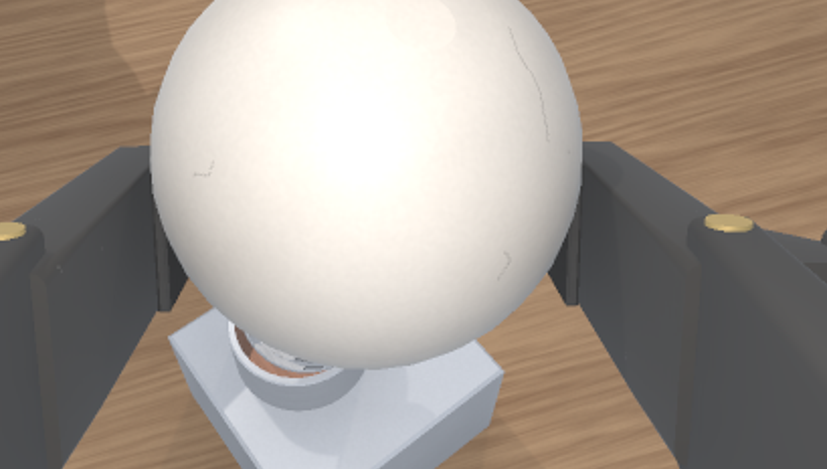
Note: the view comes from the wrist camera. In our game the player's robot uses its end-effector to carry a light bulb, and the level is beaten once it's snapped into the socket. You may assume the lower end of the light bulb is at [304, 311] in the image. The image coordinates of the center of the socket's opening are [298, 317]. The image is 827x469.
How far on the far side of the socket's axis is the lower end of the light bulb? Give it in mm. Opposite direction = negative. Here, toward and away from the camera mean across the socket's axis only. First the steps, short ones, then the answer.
Lower end at [304, 311], socket at [298, 317]
Gap along the axis ≈ 13.5 mm
Pushed straight in, it lands at [308, 341]
Its miss has a component of 25.4 px toward the camera
Scale that way ≈ 4.39 px/mm
Offset = 25.4 / 4.39 = 5.8 mm
Final answer: -5.8

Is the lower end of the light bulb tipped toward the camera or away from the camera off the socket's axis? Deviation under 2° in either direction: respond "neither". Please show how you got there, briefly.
Lower end at [304, 311]
50 mm back along its center line: [353, 187]
If it were straight, that would be at [283, 162]
The difference has a component of 30.7 px toward the camera
At about 5.47 px/mm, that's 30.7 / 5.47 = 5.6 mm
Its top leans asin(5.6 / 50) = 6° that way, so its lower end points away from the camera
Final answer: away

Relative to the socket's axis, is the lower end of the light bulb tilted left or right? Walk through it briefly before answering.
Lower end at [304, 311]
50 mm back along its center line: [353, 187]
If it were straight, that would be at [283, 162]
The difference has a component of 65.1 px right
At about 6.68 px/mm, that's 65.1 / 6.68 = 9.7 mm
Its top leans asin(9.7 / 50) = 11° that way, so its lower end points left
Final answer: left

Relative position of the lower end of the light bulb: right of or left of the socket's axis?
right
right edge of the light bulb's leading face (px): [362, 306]
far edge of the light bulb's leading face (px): [297, 256]
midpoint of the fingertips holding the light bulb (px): [368, 210]
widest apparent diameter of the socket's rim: 129 px
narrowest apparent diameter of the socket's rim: 115 px
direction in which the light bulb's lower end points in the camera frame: [-0.23, 0.51, 0.83]
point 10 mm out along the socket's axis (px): [295, 295]
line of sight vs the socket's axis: 26°
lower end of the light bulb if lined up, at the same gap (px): [293, 286]
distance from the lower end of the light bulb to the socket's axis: 5.9 mm
